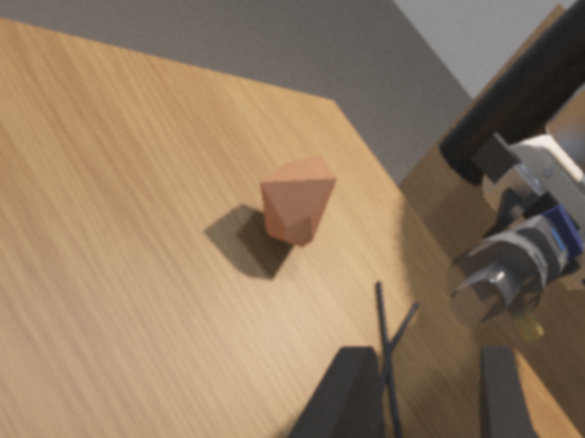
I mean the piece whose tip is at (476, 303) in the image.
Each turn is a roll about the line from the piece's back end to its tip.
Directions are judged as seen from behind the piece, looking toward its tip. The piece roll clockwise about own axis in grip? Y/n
No
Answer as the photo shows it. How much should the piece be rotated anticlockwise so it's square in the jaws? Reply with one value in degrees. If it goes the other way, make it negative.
13
